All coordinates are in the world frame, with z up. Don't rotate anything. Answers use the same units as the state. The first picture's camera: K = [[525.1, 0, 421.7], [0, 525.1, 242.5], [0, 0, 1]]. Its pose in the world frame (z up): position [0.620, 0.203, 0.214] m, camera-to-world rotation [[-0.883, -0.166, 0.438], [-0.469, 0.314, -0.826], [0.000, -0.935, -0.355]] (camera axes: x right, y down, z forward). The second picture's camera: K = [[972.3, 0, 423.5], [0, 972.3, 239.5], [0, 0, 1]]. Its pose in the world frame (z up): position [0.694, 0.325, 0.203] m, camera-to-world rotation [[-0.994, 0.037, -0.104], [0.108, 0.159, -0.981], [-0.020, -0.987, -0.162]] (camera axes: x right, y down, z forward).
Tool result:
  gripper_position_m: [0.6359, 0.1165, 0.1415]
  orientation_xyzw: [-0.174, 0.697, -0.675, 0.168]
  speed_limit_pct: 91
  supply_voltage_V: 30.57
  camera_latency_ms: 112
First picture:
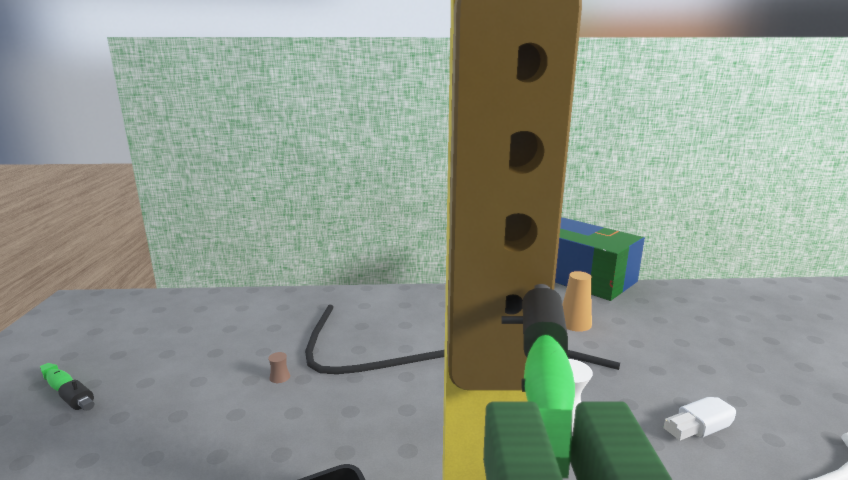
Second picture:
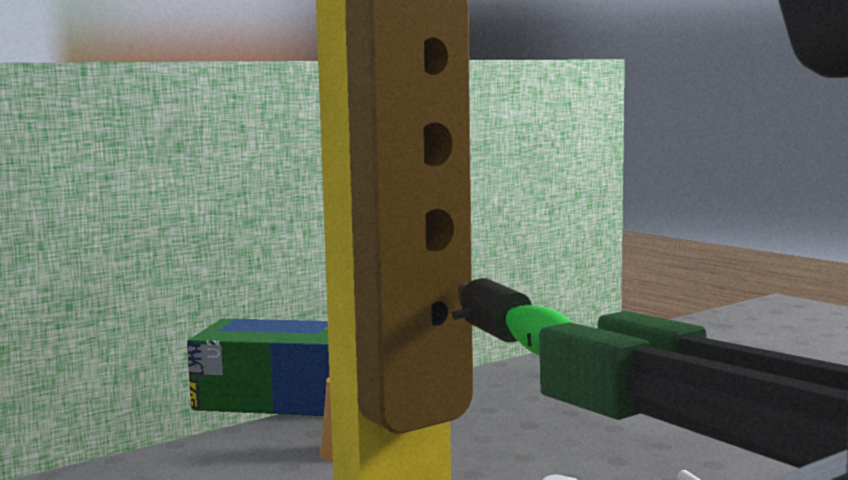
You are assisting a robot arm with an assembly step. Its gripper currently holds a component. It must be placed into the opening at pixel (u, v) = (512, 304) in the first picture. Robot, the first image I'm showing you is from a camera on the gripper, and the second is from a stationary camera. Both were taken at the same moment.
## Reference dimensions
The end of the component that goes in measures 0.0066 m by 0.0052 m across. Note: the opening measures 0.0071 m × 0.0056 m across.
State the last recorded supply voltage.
30.57 V
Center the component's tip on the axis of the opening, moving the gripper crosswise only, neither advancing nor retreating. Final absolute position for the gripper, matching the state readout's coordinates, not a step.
[0.6430, 0.1203, 0.1368]
